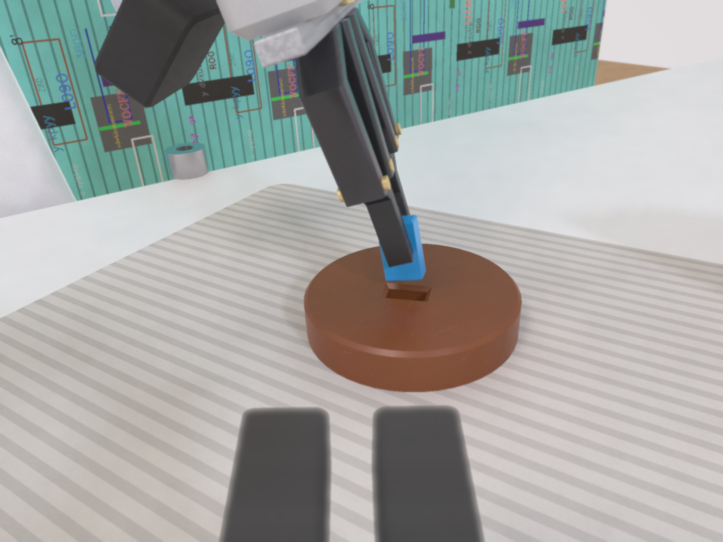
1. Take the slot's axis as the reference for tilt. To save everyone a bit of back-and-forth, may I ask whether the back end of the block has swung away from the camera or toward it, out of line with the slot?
Away
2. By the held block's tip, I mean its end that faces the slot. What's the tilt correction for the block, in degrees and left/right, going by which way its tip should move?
8° left
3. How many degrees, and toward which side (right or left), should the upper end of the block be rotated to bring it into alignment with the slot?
8° to the right
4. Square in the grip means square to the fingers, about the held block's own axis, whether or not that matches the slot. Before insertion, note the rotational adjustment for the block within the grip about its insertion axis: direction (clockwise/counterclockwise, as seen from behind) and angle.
Counterclockwise, 9°
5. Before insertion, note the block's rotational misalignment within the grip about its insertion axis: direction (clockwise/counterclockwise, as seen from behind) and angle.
Clockwise, 9°
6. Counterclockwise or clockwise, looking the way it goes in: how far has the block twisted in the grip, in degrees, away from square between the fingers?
clockwise, 9 degrees
